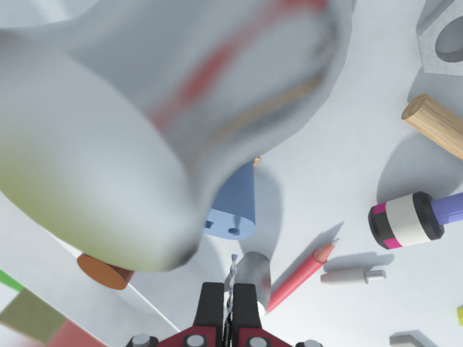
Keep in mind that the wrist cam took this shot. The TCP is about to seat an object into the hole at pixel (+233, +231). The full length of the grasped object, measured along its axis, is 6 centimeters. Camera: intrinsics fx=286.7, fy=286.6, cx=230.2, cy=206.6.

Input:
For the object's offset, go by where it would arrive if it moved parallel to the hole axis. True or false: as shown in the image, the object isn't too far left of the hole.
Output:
True
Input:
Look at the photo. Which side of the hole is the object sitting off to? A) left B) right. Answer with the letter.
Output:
B
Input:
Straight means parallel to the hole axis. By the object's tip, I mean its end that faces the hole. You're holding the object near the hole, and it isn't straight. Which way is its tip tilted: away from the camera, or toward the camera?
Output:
away
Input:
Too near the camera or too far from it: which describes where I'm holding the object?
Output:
Too far from it.
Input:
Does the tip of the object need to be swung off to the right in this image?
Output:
No.
